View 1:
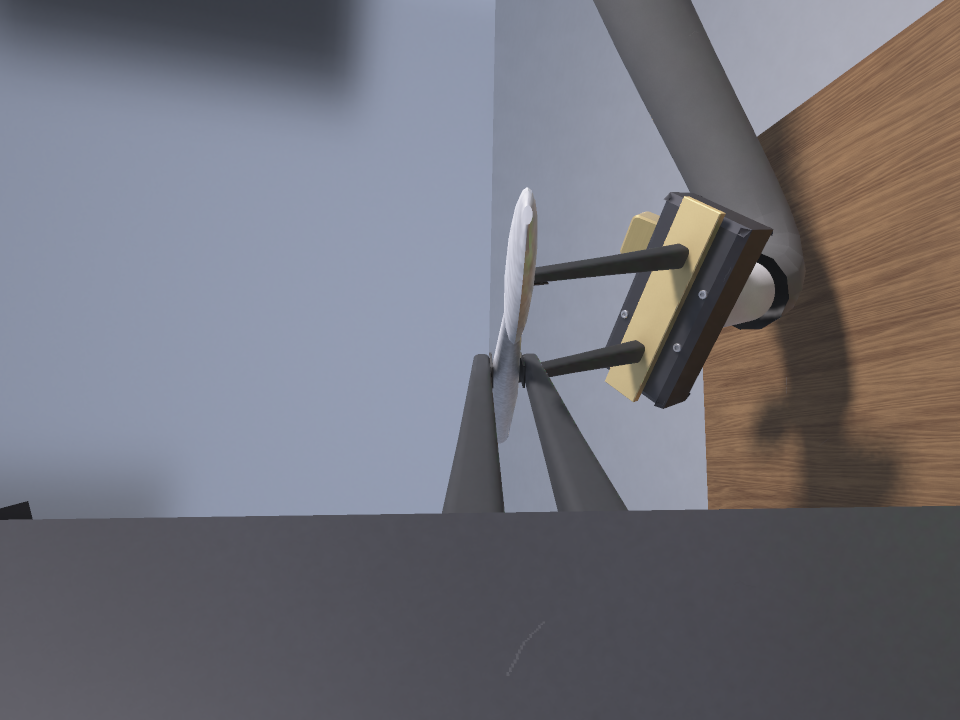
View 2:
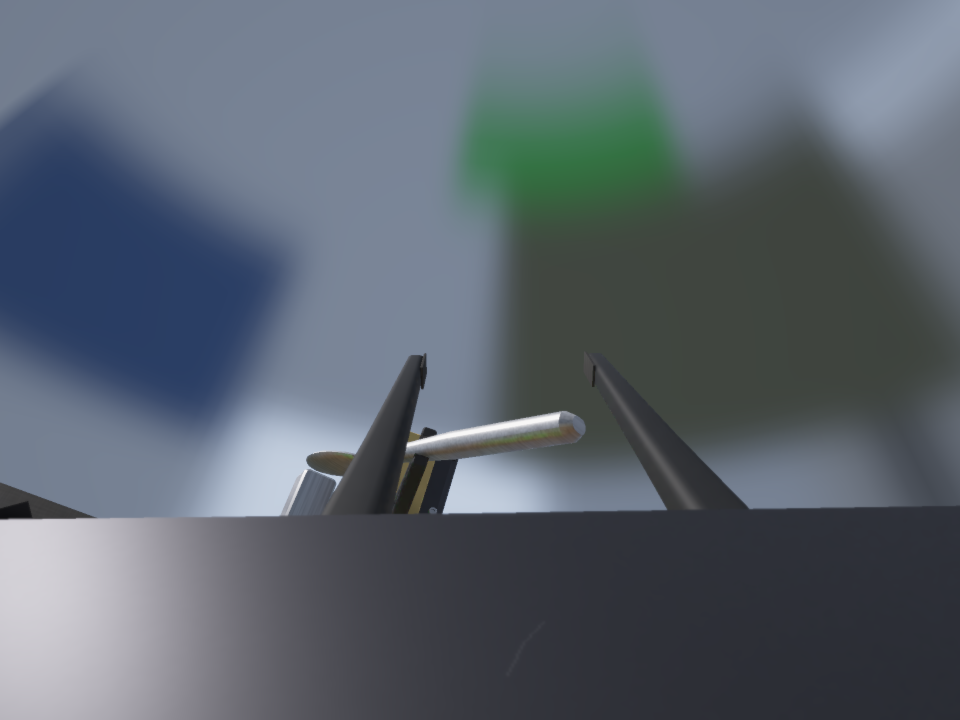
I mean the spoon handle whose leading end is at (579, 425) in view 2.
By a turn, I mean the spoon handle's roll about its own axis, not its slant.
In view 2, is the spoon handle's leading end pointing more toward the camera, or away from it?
Toward

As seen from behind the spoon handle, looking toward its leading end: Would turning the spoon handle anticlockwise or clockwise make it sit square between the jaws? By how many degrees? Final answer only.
5 degrees anticlockwise
